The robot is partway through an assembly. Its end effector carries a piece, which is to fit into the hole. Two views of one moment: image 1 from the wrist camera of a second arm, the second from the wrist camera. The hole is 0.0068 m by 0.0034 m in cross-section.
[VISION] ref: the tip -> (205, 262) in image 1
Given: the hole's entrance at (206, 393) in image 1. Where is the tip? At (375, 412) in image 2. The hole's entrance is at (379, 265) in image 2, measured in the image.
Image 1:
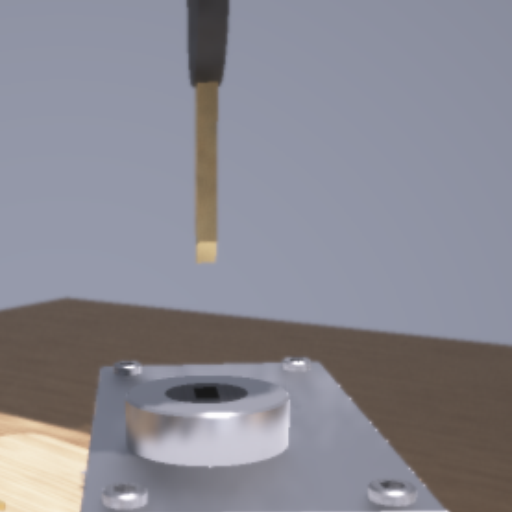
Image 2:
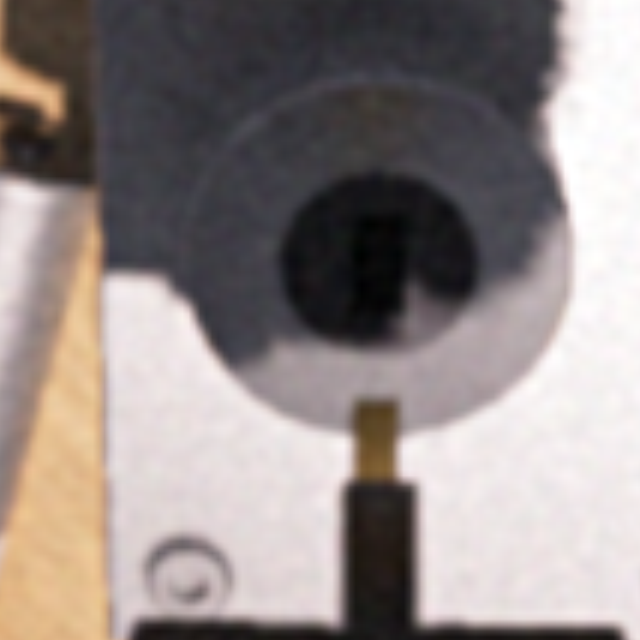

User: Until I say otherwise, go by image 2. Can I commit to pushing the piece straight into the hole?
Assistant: Yes. It's lined up and straight, so guide it straight in.

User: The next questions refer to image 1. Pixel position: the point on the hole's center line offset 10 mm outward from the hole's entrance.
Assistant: (206, 325)

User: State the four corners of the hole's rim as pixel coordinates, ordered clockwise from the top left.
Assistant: (193, 387), (216, 387), (220, 398), (196, 399)

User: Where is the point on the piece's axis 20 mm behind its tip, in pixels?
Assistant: (206, 111)

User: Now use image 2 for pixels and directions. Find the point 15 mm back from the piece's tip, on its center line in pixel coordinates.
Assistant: (375, 543)

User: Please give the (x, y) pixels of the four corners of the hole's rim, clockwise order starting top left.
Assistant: (351, 212), (408, 212), (406, 318), (349, 317)

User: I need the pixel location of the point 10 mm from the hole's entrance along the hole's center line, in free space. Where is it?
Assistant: (379, 337)

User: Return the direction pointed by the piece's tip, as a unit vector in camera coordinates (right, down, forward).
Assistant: [0.00, -0.49, 0.87]

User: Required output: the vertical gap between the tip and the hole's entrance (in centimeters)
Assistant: 1.91 cm

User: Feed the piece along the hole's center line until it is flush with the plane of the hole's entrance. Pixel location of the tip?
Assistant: (375, 270)

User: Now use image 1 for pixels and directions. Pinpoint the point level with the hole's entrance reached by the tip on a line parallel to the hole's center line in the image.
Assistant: (204, 393)
